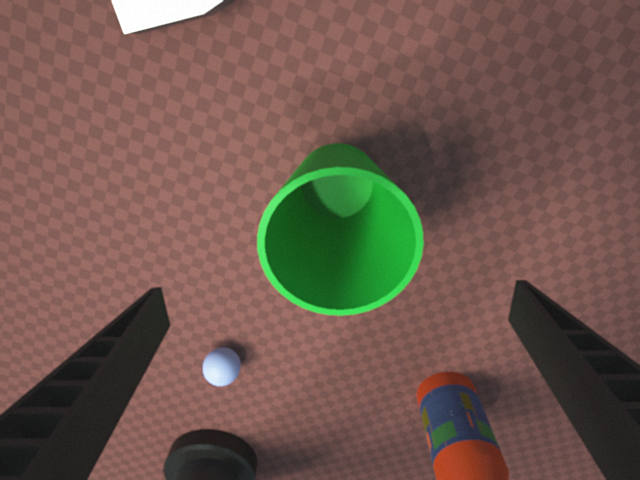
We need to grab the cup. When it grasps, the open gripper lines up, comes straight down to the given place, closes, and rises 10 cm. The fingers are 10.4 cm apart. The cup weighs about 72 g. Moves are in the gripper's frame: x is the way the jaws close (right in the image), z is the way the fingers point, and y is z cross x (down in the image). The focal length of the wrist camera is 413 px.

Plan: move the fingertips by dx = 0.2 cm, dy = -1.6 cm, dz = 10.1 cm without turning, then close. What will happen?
It slips out as the fingers close.
